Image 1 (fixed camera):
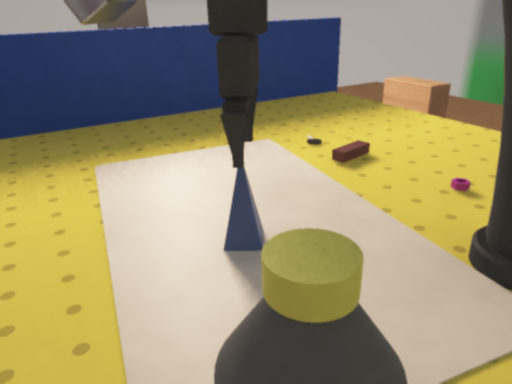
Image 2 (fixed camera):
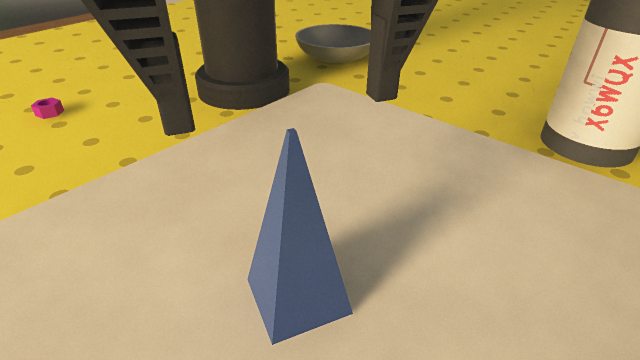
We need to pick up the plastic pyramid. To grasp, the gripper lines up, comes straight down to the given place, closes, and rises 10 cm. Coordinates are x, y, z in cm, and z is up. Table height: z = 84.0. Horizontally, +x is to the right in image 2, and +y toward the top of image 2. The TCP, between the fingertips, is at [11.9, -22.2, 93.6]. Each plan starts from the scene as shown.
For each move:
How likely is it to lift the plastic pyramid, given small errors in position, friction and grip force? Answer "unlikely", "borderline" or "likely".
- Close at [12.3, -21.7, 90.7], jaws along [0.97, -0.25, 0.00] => unlikely
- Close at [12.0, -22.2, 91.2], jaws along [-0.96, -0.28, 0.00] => likely
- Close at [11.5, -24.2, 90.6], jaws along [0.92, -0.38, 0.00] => unlikely
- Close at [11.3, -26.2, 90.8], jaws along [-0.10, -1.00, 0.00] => unlikely
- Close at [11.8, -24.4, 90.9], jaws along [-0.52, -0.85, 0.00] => unlikely
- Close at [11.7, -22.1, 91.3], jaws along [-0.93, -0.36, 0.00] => likely
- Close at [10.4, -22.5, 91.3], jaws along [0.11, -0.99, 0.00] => unlikely
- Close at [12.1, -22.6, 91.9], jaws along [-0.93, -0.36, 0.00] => likely
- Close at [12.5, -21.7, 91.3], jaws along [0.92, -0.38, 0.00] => unlikely
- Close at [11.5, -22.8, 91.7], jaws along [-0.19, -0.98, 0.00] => unlikely
